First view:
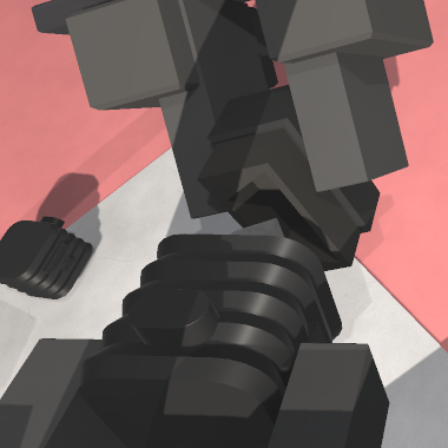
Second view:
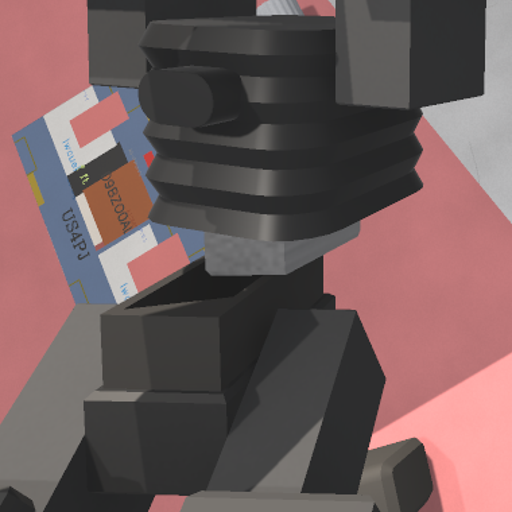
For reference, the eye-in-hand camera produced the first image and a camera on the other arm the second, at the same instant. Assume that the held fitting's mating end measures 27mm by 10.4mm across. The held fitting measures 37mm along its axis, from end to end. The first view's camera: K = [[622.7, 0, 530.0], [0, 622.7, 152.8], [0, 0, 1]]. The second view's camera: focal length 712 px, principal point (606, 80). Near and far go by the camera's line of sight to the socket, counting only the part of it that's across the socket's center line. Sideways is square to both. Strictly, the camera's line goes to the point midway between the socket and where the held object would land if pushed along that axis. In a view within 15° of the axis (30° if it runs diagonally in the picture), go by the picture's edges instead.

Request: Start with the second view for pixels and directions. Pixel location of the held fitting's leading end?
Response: (299, 250)
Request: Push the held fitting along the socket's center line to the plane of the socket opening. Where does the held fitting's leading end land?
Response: (299, 254)
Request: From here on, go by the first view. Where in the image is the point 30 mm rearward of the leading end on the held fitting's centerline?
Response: (211, 388)
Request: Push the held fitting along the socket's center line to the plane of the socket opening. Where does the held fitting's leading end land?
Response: (271, 255)
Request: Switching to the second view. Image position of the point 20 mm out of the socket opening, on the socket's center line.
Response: (224, 141)
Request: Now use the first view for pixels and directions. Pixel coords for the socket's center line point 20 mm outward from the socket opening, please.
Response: (246, 310)
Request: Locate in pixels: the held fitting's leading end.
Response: (270, 258)
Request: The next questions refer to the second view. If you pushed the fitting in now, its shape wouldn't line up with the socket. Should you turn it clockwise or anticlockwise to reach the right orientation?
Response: Turn it anticlockwise.
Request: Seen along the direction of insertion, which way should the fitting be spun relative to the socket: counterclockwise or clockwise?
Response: It should be spun counterclockwise.
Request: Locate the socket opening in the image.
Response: (228, 271)
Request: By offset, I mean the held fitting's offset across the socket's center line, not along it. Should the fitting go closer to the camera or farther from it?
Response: Closer
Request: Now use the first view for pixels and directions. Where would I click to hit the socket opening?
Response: (279, 226)
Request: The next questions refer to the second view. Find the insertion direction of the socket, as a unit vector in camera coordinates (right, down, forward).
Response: [-0.02, 1.00, 0.08]
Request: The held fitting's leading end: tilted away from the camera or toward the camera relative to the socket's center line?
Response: Away
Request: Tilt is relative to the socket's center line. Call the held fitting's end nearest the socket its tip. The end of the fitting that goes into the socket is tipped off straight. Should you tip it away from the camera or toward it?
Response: toward
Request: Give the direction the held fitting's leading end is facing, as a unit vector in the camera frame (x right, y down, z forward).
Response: [-0.03, 0.99, 0.14]
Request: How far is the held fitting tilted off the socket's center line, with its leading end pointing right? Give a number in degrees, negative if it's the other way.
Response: 1
